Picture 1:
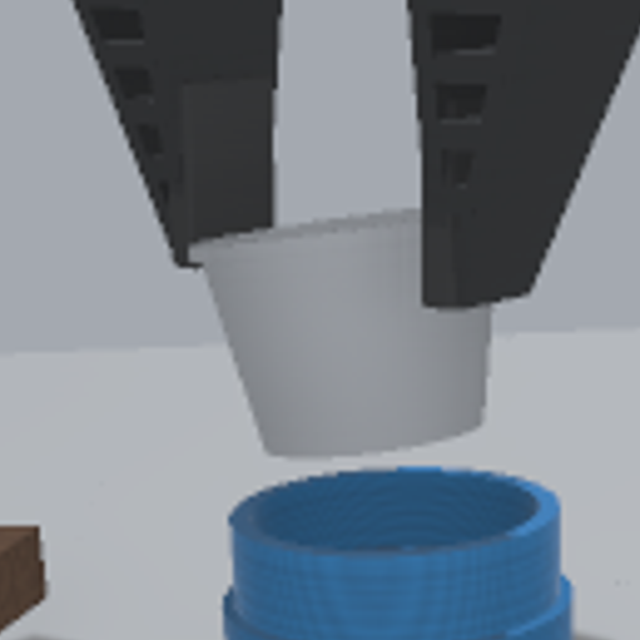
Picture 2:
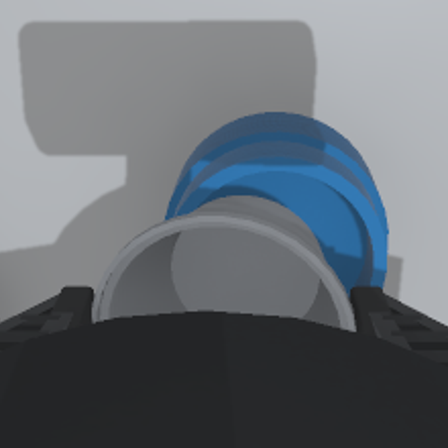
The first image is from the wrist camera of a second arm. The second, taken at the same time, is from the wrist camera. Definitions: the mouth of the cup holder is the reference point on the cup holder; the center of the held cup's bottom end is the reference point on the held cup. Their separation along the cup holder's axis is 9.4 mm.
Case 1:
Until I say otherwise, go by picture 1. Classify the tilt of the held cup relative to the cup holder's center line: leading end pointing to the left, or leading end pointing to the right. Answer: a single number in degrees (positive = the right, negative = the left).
5
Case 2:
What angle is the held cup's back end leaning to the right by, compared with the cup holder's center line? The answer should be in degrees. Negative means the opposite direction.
-5
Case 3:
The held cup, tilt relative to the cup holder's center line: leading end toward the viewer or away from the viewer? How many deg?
4 degrees toward
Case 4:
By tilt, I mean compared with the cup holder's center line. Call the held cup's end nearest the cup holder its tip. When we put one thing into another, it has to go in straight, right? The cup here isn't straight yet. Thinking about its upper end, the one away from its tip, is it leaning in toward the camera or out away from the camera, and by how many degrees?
Out away from the camera, 4 degrees.
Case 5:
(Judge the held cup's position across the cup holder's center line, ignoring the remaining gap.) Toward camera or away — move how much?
6.4 mm toward the camera.
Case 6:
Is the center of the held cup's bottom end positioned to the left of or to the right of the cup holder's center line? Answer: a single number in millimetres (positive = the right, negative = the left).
-2.5
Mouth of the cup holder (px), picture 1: x=393, y=508
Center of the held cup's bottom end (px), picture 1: x=373, y=435
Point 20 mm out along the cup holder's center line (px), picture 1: x=388, y=370
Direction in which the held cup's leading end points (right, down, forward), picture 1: [0.13, 0.93, 0.33]
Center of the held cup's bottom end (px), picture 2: x=245, y=271
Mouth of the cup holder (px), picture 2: x=275, y=266
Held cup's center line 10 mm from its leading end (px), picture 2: x=238, y=292
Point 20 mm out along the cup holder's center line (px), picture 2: x=275, y=307
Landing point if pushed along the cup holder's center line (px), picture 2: x=246, y=253
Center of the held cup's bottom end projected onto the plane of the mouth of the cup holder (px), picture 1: x=376, y=497
